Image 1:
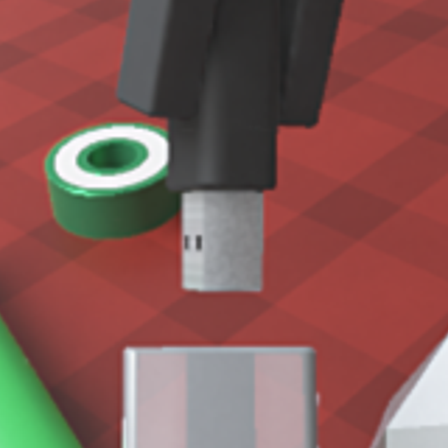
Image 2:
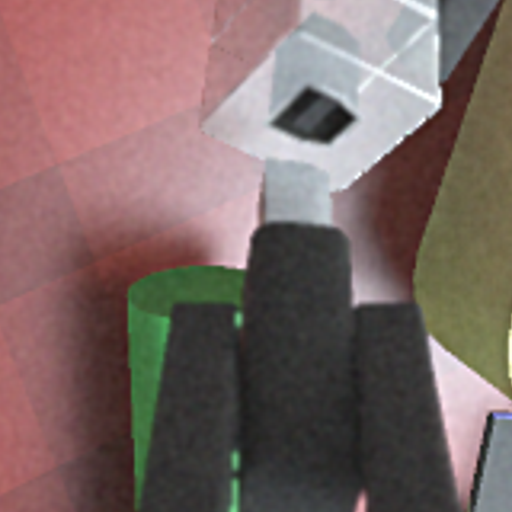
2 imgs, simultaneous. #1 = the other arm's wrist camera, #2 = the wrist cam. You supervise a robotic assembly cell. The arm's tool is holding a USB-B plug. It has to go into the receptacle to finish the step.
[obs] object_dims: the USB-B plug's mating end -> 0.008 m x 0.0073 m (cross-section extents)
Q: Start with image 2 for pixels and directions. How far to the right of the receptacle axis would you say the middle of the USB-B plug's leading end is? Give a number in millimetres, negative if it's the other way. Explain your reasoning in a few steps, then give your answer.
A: Tip at (293, 185), receptacle at (315, 118)
Gap along the axis ≈ 7.5 mm
Pushed straight in, it lands at (297, 134)
Its miss has a component of 17.4 px to the left
Scale that way ≈ 8.6 px/mm
Offset = 17.4 / 8.6 = 2.0 mm
Answer: -2.0
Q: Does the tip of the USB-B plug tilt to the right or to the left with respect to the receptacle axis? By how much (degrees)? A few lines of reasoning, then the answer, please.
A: Tip at (293, 185)
30 mm back along its center line: (296, 410)
If it were straight, that would be at (274, 432)
The difference has a component of 20.1 px to the right
At about 10.54 px/mm, that's 20.1 / 10.54 = 1.9 mm
Its tail end leans asin(1.9 / 30) = 4° that way, so its tip points to the left
Answer: 4° left
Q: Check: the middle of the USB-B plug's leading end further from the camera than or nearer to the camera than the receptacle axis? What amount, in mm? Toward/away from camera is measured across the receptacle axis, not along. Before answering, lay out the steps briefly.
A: Image 2: tip at (293, 185), receptacle at (315, 118)
Image 1: tip at (220, 289), receptacle at (219, 351)
Let g be the gap along the axis, d the offset away from image 2's camera, and s the offset to the right in image 2
s ≈ -2.0 mm
In image 2 it looks 7.7 mm out along the axis: 0.76 g + 0.65 d + 0.01 s = 7.7
In image 1 it looks 7.4 mm out along the axis: 1.0 g - 0.03 d + 0.02 s = 7.4
Solving: g = 7.5 mm, d = 3.1 mm
Answer: 3.1 mm further
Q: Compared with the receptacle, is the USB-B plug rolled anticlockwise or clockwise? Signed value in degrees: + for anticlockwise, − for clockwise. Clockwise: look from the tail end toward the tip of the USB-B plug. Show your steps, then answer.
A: Across its tip, its midline runs from (261, 182) to (325, 188)
Matched to the receptacle, that would run from (266, 172) to (320, 197)
So it's rolled about 25° anticlockwise
Answer: 25
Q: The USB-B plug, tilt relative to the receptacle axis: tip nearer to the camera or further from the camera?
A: further
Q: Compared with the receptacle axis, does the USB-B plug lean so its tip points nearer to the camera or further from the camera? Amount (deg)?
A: 8° further
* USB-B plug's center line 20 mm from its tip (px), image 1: (221, 125)
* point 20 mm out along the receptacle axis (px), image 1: (217, 182)
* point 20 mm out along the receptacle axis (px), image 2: (306, 263)
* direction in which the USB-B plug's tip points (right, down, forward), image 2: [0.05, -0.61, 0.79]
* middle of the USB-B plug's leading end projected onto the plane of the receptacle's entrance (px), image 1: (220, 352)
